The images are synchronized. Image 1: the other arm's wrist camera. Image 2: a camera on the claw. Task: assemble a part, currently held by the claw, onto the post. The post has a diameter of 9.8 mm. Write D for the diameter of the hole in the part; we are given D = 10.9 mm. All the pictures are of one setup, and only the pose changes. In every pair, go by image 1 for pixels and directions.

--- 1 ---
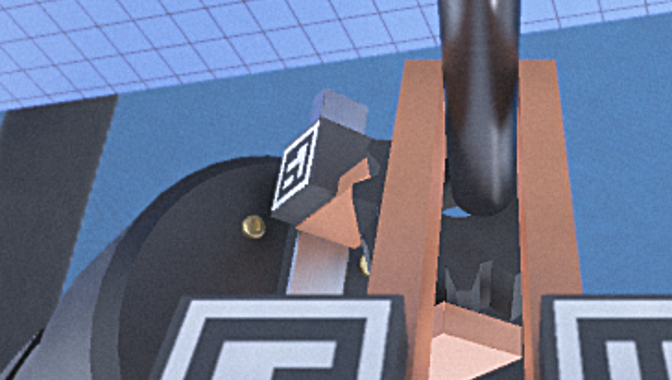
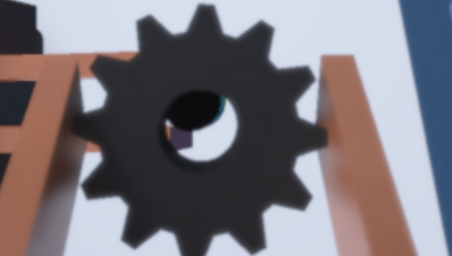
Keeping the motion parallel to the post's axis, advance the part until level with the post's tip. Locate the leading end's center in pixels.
(459,178)

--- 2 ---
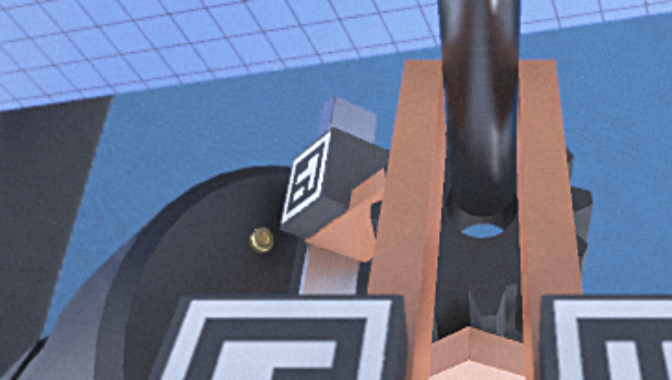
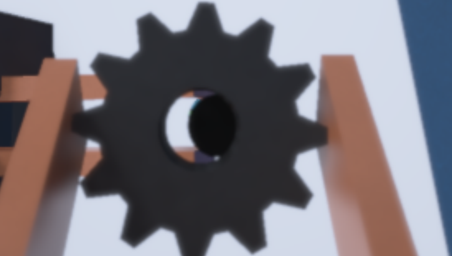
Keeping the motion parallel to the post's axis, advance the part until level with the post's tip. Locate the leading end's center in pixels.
(482,203)

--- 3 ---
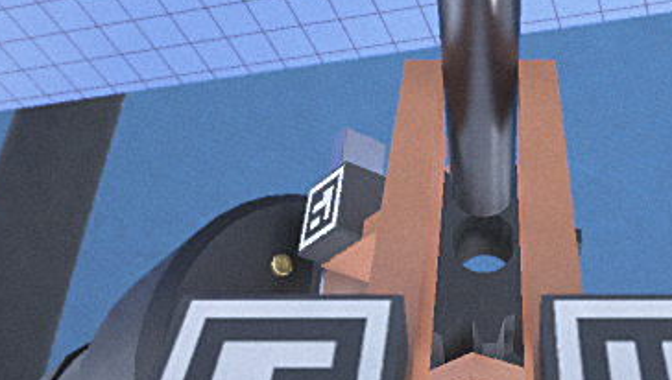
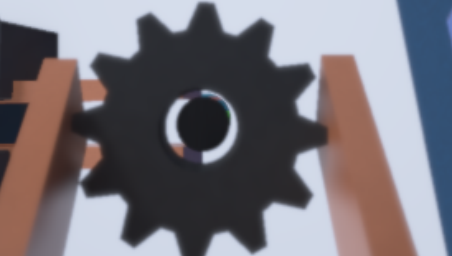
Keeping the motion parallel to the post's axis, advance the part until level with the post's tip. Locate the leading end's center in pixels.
(482,187)

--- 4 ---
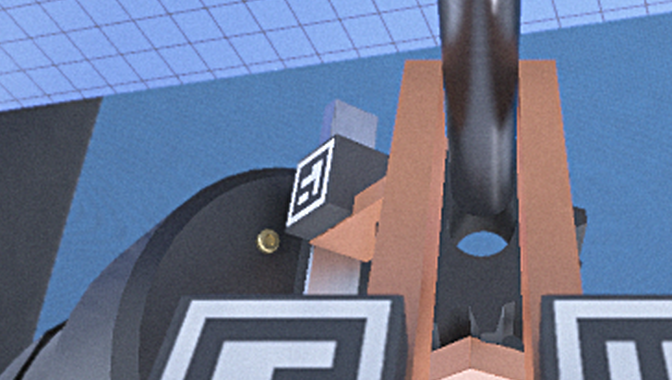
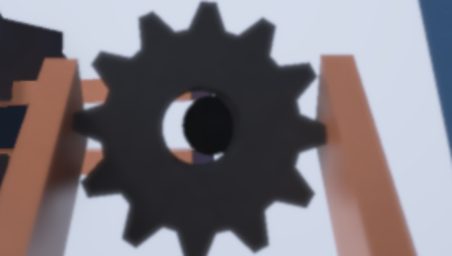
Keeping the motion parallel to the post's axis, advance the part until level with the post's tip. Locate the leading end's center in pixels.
(481,197)

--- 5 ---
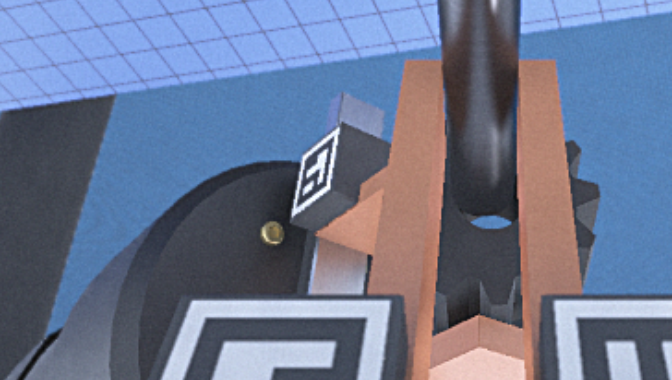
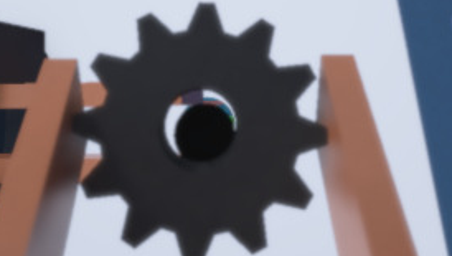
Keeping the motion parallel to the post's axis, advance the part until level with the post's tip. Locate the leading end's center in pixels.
(491,191)
